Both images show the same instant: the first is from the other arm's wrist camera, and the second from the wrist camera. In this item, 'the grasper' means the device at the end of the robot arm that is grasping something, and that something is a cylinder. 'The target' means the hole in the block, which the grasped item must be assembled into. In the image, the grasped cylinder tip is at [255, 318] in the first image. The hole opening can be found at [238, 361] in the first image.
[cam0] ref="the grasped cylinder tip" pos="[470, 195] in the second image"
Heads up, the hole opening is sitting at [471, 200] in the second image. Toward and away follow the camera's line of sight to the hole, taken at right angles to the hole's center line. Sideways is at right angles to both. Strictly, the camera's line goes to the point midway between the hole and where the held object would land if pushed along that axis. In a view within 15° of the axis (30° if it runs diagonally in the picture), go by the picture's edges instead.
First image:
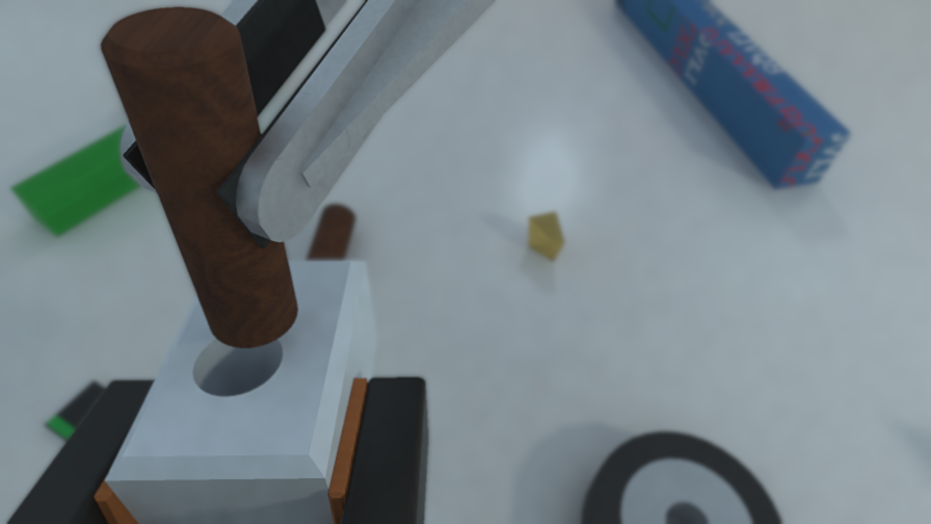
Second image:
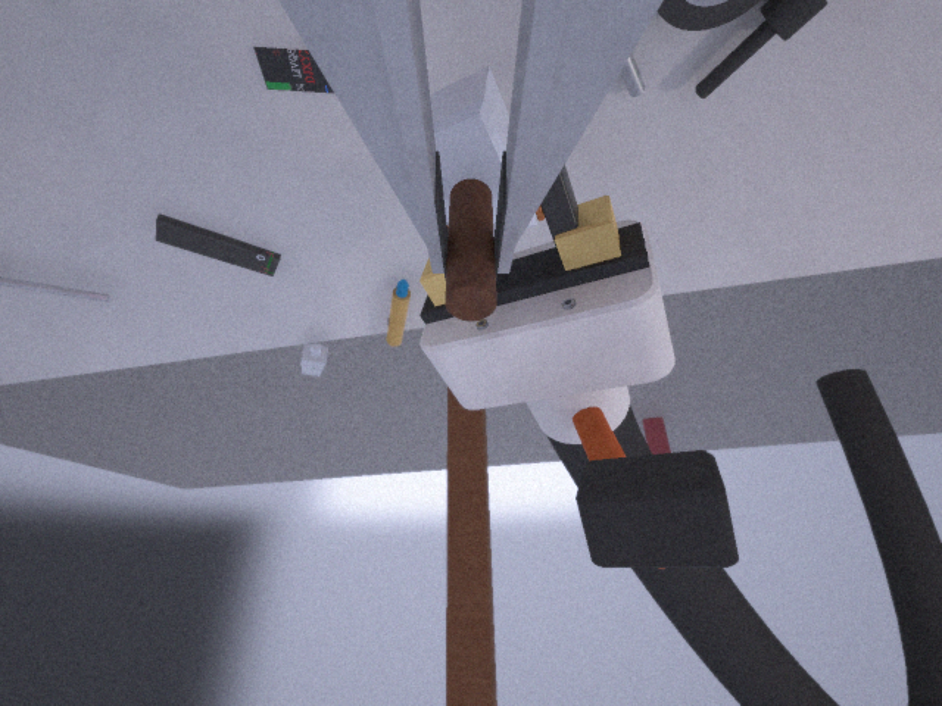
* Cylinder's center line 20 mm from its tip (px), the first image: [225, 218]
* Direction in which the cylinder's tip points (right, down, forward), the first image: [-0.06, 0.71, 0.70]
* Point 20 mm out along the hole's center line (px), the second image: [465, 241]
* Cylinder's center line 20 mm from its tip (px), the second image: [470, 240]
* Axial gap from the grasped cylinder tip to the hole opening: 4.6 mm
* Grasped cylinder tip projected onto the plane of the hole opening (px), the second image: [472, 186]
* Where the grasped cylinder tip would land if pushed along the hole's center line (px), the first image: [262, 338]
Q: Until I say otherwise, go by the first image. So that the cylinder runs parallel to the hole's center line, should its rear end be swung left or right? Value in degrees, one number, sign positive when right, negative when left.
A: -1
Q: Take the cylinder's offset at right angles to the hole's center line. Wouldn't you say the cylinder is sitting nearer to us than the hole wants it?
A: No
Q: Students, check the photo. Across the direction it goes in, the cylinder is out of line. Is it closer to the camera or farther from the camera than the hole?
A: Farther
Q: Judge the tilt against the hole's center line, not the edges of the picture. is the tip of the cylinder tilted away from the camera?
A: yes
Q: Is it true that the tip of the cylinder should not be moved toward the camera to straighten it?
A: No
